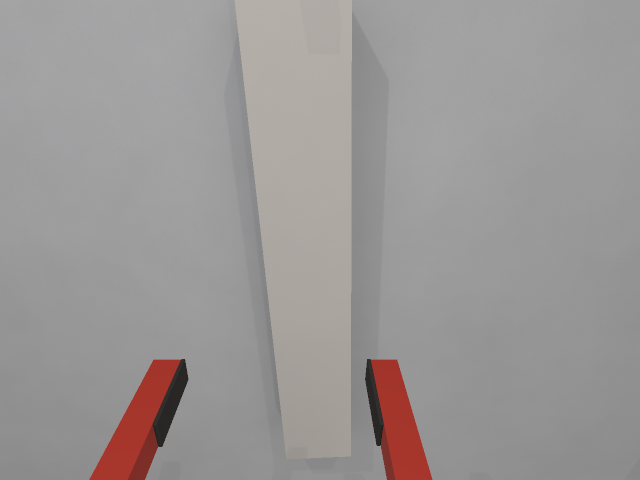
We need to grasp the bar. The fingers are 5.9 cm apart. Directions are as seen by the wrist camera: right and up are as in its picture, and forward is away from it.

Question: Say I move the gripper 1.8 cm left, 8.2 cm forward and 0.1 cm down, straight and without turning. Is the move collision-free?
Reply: No.

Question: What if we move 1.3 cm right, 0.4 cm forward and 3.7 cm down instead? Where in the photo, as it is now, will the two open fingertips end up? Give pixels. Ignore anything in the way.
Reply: (230, 474) and (402, 473)
